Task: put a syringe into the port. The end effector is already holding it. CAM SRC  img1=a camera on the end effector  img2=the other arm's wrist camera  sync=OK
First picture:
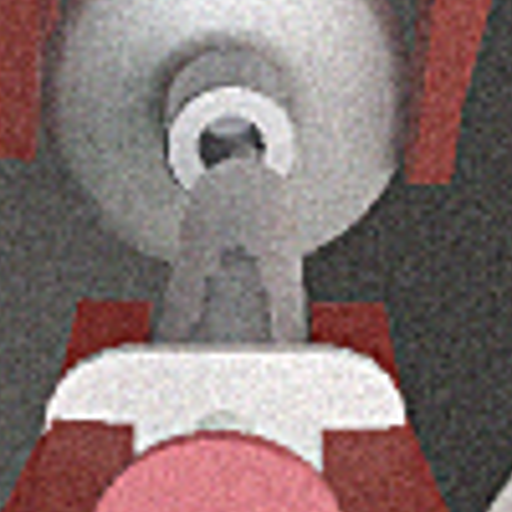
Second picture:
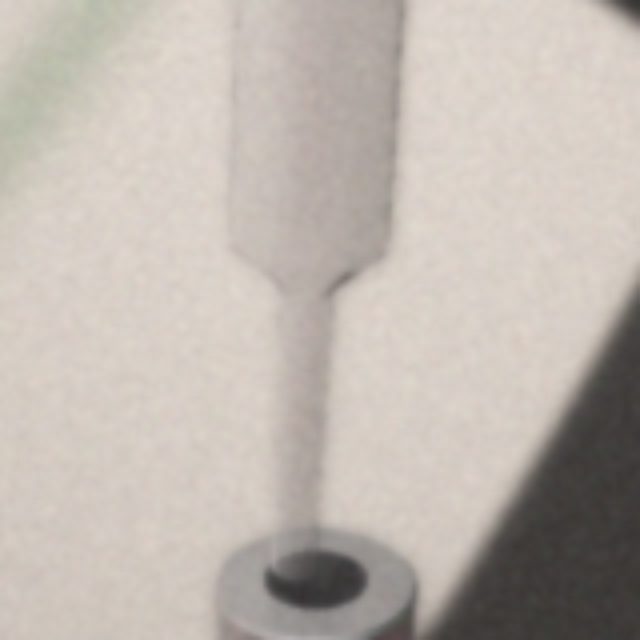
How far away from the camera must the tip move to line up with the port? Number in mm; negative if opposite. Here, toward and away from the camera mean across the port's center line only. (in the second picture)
-1.0

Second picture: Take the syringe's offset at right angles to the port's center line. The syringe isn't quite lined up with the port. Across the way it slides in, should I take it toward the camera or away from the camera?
toward

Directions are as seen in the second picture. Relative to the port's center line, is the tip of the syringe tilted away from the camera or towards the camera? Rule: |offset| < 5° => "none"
none

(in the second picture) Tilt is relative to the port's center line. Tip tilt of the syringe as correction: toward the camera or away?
As correction, the tip should be tilted 2° toward the camera.

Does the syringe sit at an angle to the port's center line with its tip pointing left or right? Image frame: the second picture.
left
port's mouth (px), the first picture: (231, 147)
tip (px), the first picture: (244, 157)
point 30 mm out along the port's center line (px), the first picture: (238, 220)
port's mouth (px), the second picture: (315, 579)
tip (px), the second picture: (294, 568)
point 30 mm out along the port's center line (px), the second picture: (315, 164)
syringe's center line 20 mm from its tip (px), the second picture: (305, 312)
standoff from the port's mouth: 0.2 mm
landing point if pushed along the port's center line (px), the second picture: (294, 570)
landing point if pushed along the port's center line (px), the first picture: (244, 157)

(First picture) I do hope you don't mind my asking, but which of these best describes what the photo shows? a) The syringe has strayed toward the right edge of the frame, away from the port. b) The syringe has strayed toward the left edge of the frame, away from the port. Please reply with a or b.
a

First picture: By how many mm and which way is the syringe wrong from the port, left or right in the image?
1.4 mm right
